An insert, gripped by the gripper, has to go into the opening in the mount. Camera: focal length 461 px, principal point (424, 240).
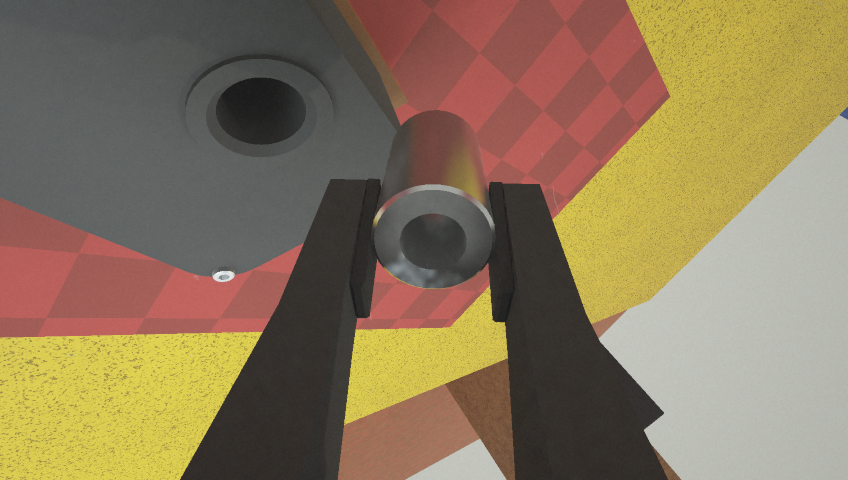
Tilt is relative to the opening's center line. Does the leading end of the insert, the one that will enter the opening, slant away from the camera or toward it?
away
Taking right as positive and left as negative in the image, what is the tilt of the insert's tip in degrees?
16°
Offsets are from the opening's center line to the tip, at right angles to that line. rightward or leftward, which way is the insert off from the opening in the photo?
rightward
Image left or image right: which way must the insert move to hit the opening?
Image left
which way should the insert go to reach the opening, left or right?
left
